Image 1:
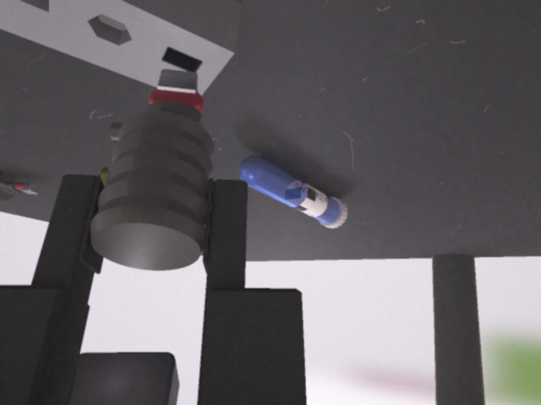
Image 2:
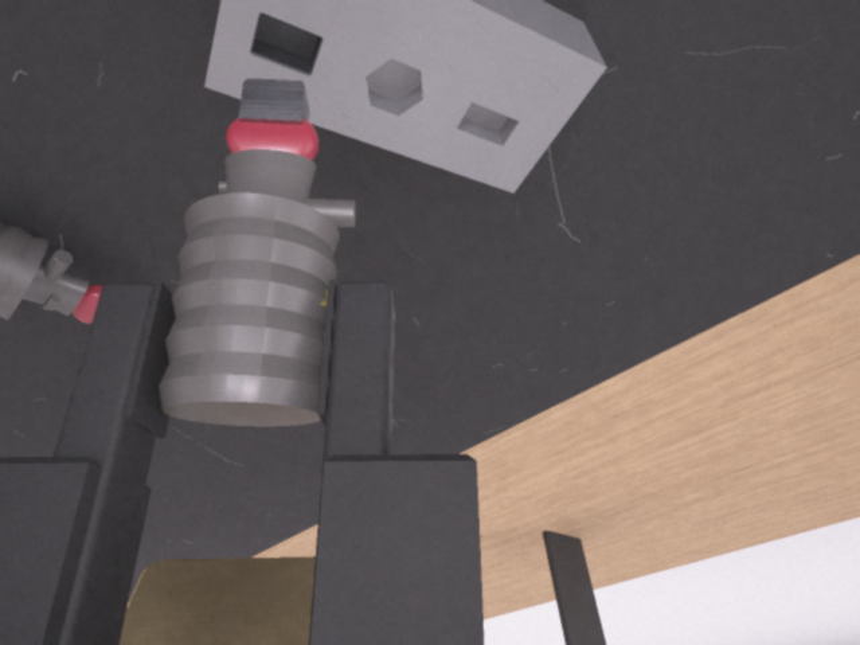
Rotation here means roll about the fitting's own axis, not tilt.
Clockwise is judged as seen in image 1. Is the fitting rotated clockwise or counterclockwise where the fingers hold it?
clockwise

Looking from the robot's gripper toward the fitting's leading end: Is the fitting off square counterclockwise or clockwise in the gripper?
clockwise

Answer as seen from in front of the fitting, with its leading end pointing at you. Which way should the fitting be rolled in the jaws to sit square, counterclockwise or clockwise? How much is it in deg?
4° clockwise

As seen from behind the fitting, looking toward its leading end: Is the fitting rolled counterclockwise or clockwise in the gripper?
clockwise
